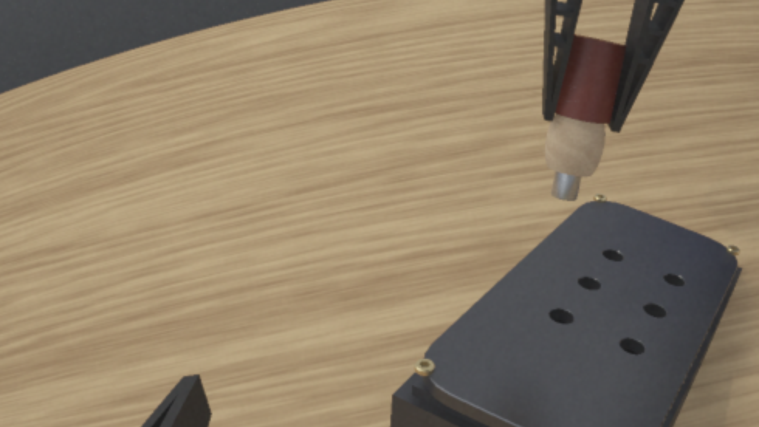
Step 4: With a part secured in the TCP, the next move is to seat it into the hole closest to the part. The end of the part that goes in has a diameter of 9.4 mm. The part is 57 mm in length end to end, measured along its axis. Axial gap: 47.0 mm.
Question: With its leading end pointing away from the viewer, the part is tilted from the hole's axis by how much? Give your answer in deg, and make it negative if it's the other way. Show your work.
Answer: If it were straight, the part would be seen about 65° from end-on
It's seen about 76° from end-on
Its back end leans 76 - 65 = 11° away from the viewer, so its leading end points toward the viewer
Answer: -11
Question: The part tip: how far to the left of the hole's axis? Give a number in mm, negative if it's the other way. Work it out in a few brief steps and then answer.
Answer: Leading end at (563, 196), hole at (561, 315)
Gap along the axis ≈ 47.0 mm
Pushed straight in, it lands at (540, 304)
Its miss has a component of 23.5 px to the left
Scale that way ≈ 2.61 px/mm
Offset = 23.5 / 2.61 = 9.0 mm
Answer: 9.0
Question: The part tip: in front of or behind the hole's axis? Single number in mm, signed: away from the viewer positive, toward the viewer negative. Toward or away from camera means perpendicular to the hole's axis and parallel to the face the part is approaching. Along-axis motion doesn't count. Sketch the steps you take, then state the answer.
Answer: Leading end at (563, 196), hole at (561, 315)
Gap along the axis ≈ 47.0 mm
Pushed straight in, it lands at (540, 304)
Its miss has a component of 5.8 px away from the viewer
Scale that way ≈ 1.45 px/mm
Offset = 5.8 / 1.45 = 4.0 mm
Answer: 4.0
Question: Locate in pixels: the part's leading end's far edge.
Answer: (564, 193)
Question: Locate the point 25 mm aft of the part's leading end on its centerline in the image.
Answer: (578, 128)
